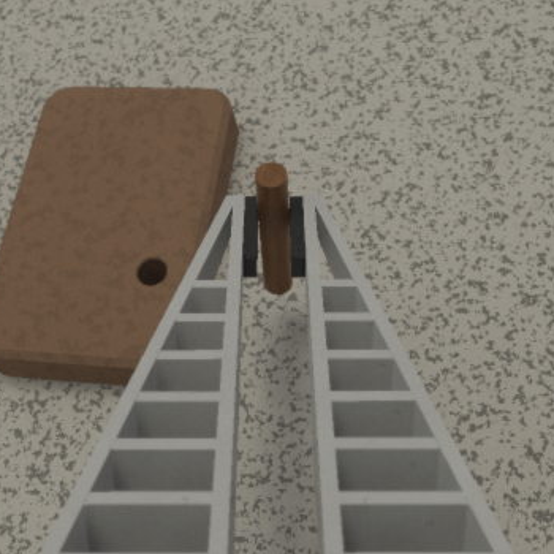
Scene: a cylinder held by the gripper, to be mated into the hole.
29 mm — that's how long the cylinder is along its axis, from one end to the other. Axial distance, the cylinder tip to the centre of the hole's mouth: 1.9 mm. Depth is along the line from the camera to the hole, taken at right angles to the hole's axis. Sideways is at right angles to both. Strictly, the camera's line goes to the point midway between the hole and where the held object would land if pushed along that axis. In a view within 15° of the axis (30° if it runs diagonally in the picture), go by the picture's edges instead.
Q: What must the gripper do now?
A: Swing the cylinder's back end 9° left and 4° towards the camera, pivoting on its bottom. Shift the cylinder 19.6 mm left and 13.6 mm away from the camera. Then slide it straight in.
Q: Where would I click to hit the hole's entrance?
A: (151, 271)
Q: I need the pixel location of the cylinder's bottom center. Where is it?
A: (278, 282)
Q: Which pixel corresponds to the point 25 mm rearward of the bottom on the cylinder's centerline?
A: (272, 190)
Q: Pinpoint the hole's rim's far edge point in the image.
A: (147, 259)
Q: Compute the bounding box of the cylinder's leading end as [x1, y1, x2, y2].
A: [263, 270, 292, 294]
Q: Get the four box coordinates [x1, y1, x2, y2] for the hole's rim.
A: [136, 257, 166, 284]
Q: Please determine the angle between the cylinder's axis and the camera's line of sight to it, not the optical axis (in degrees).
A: 35°
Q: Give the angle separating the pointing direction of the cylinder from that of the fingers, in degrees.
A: 68°
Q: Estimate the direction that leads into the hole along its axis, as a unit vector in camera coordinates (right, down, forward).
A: [0.17, 0.53, 0.83]
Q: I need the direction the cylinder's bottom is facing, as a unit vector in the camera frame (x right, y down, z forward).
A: [0.05, 0.63, 0.78]
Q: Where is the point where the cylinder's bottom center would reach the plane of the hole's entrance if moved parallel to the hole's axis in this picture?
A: (279, 288)
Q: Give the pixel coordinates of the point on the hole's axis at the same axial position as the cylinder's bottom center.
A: (149, 266)
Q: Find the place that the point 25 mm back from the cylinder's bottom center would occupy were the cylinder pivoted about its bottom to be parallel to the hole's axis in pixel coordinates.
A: (253, 206)
